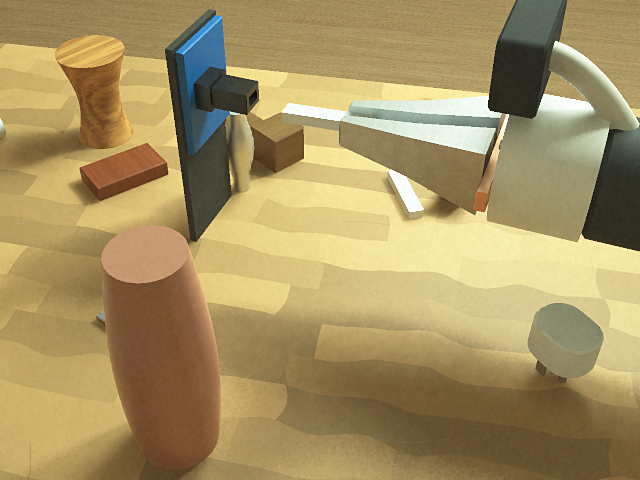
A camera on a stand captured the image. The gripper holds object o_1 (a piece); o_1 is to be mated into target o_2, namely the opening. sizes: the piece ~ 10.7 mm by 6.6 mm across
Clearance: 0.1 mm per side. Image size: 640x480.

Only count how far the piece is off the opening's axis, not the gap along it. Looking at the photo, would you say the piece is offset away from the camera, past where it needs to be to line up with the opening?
No

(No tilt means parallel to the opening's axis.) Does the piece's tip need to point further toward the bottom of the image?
No

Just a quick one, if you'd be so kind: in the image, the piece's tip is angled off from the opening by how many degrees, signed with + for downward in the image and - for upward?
+3°

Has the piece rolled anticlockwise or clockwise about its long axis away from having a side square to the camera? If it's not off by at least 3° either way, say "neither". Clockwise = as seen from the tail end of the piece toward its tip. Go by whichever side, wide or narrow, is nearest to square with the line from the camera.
anticlockwise
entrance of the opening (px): [253, 98]
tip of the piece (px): [285, 112]
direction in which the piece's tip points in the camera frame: [-0.93, -0.19, 0.30]
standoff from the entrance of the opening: 24 mm
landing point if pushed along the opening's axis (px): [248, 104]
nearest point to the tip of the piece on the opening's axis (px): [289, 105]
